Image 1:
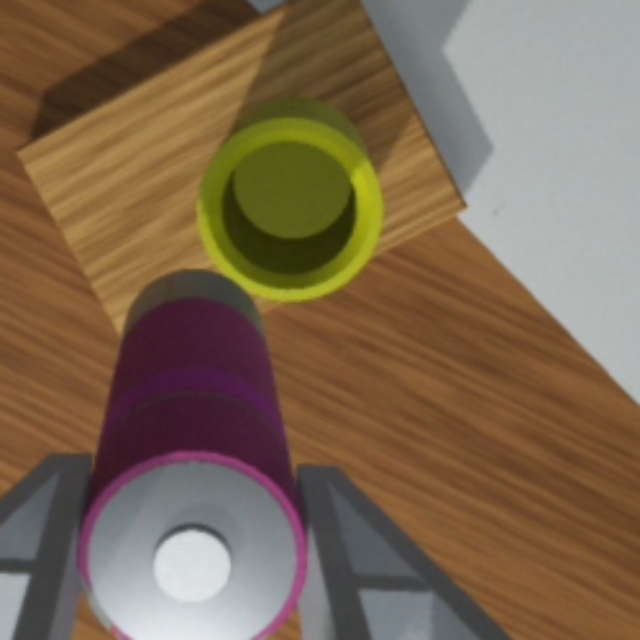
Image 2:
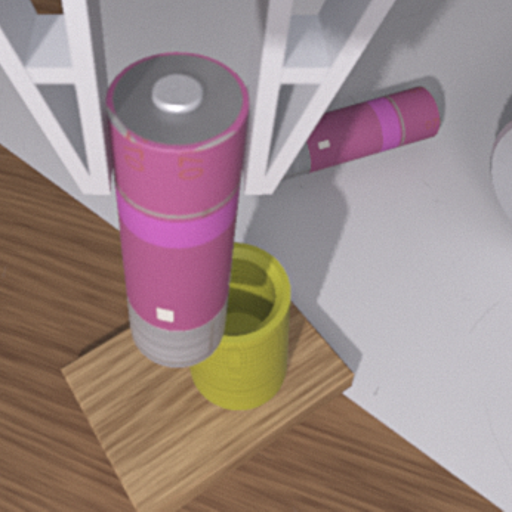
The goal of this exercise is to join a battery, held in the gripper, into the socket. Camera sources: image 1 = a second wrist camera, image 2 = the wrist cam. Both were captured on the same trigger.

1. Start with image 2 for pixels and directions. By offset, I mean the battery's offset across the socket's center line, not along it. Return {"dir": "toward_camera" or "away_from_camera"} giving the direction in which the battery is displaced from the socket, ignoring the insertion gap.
{"dir": "toward_camera"}
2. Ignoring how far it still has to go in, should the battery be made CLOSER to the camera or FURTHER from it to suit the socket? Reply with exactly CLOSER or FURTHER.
FURTHER
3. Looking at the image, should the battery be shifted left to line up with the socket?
No
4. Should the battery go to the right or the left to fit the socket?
It should go to the right.
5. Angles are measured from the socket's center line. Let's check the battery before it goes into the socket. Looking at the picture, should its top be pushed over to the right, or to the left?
Left
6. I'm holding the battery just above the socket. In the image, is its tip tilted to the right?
No
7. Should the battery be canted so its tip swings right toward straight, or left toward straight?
Right
